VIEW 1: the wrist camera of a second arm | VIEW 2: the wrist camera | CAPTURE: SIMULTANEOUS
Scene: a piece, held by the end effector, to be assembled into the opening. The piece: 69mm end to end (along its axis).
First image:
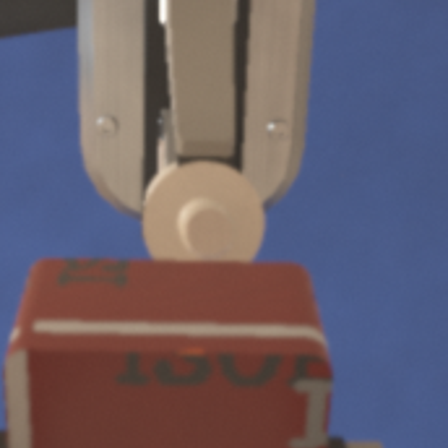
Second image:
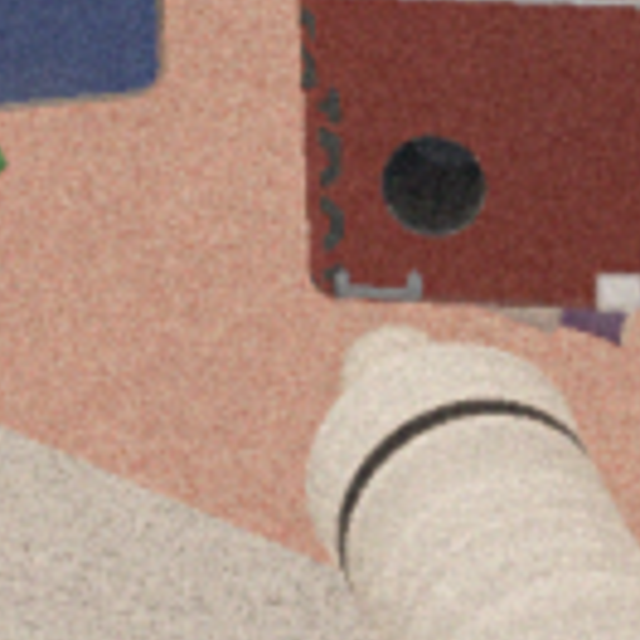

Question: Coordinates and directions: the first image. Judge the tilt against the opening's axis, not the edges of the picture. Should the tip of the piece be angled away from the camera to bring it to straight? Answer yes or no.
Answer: yes
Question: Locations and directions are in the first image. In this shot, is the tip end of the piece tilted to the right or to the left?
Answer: It's tilted to the right.
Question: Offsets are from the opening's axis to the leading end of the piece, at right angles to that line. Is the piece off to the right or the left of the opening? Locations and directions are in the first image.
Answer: It's off to the right.
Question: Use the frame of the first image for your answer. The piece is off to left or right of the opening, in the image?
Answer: Right
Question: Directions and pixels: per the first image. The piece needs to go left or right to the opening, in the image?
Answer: Left
